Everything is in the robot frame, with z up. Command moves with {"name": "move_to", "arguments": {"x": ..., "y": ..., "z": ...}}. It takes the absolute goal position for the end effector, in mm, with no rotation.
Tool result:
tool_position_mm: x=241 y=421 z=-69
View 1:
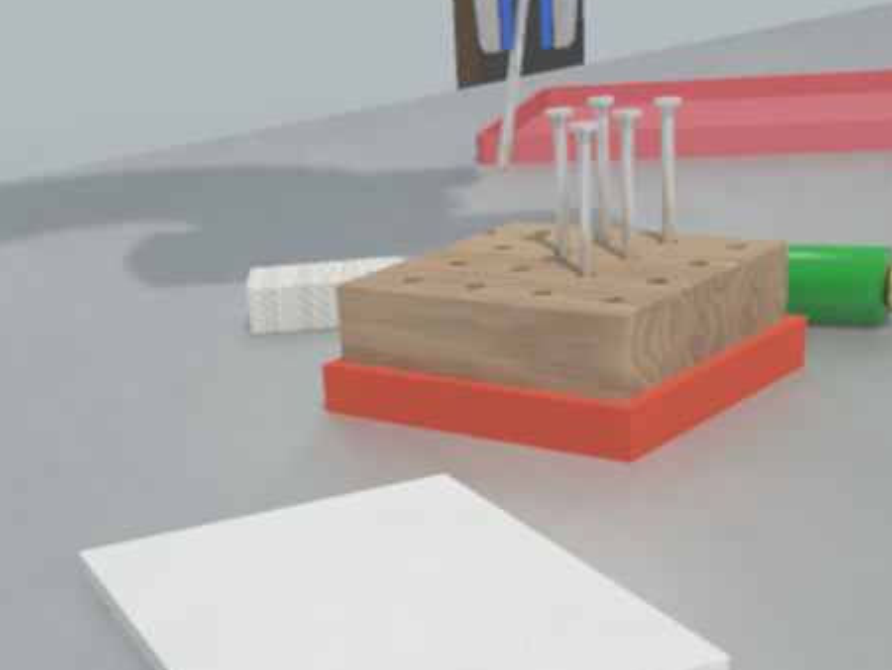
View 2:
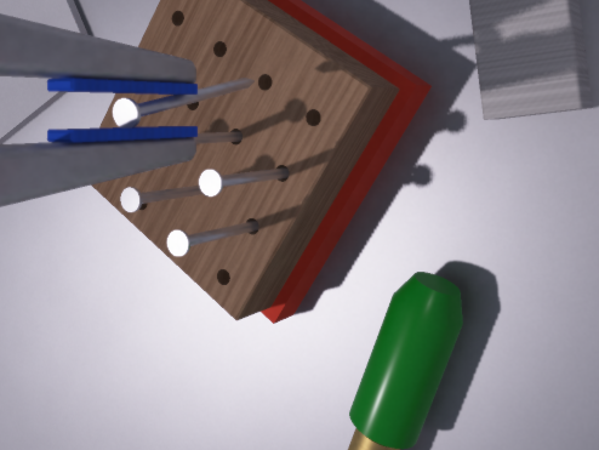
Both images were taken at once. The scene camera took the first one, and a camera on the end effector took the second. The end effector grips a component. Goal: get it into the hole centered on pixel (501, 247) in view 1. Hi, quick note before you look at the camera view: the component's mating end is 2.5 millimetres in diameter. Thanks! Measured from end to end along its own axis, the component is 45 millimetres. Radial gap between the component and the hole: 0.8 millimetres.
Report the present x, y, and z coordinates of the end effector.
x=241 y=421 z=-69
